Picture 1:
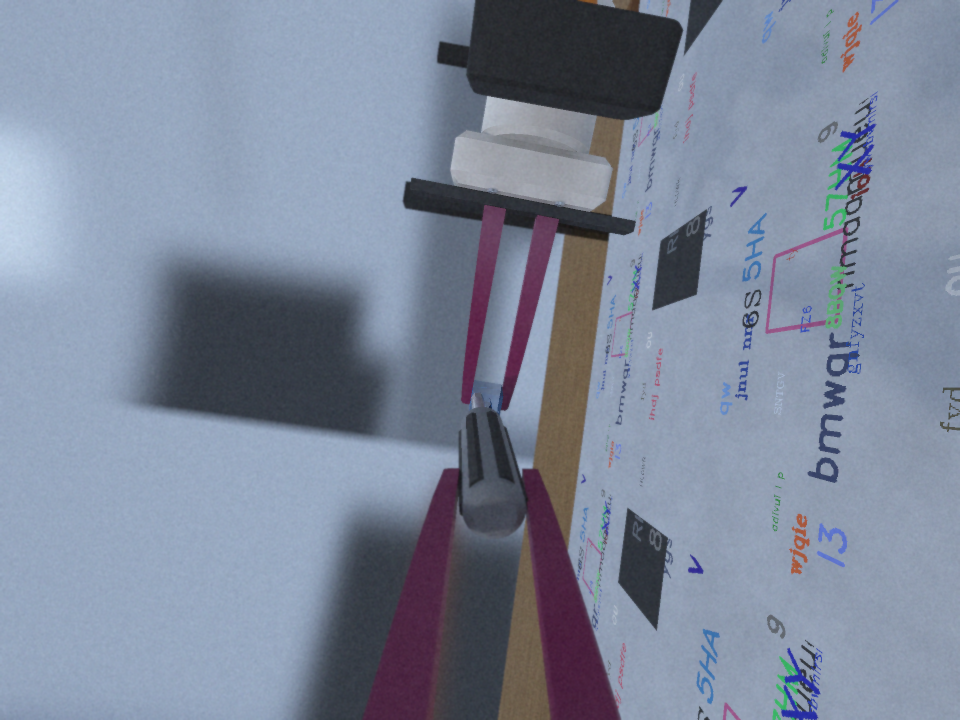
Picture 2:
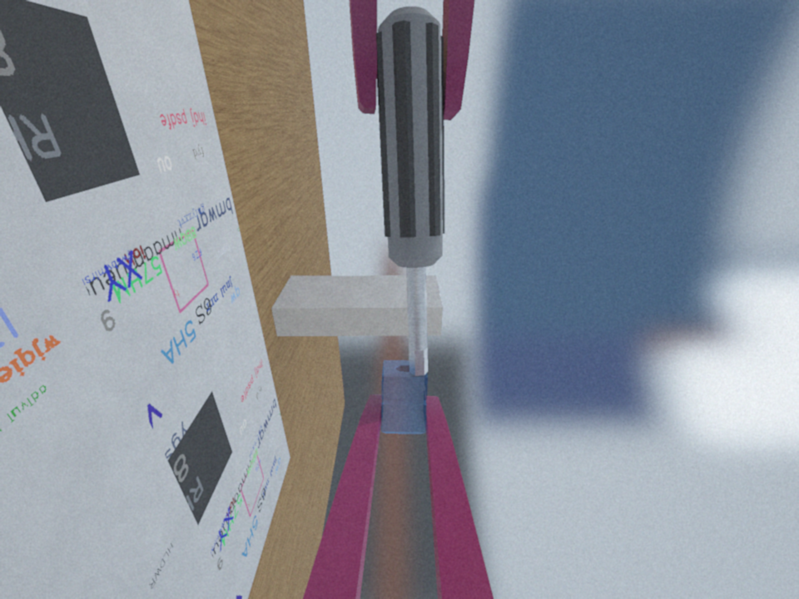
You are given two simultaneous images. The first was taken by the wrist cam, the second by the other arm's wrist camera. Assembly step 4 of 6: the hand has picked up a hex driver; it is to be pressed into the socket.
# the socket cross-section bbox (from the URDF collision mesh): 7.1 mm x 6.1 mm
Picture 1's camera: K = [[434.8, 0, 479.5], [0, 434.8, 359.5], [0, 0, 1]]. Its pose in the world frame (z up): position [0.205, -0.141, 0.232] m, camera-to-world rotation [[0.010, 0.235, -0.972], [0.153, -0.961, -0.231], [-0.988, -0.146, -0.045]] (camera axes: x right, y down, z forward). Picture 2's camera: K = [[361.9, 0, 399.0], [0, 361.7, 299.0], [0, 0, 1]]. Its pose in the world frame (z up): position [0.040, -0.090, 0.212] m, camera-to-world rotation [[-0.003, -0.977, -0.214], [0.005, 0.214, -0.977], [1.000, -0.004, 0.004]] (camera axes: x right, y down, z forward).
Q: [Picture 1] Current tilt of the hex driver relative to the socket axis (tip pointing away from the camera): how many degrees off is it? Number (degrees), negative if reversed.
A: 1
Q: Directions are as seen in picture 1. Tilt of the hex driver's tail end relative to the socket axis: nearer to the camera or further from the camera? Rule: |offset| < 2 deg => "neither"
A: neither
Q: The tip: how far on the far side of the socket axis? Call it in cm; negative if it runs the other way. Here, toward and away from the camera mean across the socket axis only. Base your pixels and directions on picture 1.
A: -0.5
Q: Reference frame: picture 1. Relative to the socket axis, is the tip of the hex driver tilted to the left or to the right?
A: Left
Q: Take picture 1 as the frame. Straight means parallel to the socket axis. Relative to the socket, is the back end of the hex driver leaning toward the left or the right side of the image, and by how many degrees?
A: Toward the right side, 4 degrees
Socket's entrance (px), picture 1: (485, 407)
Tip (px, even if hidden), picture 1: (477, 397)
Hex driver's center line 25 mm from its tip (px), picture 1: (479, 413)
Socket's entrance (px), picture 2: (404, 368)
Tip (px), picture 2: (418, 372)
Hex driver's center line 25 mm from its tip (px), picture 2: (416, 307)
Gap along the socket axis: 0.0 cm
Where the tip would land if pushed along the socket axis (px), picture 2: (418, 373)
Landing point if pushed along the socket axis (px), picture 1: (477, 397)
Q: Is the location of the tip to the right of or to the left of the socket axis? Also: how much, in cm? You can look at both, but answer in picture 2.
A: 0.5 cm right
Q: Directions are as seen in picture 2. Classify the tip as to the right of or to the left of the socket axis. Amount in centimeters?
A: 0.5 cm right
